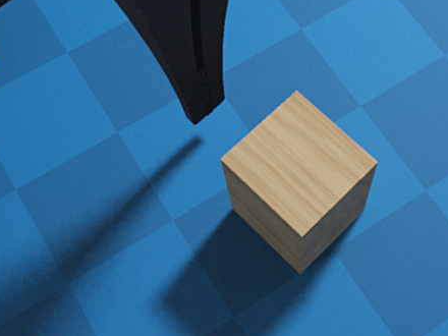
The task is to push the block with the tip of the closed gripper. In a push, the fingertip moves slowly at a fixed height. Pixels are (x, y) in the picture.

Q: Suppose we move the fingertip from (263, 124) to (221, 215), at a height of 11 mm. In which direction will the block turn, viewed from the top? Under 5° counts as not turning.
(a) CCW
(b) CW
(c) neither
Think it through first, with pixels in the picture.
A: In the picture, it goes mostly down.
The center of mass is at (298, 187). Projected to the push's height, it's at (298, 198).
The push's line passes left of the center of mass.
Pushing down, left of the center of mass, turns it counterclockwise.
Answer: a
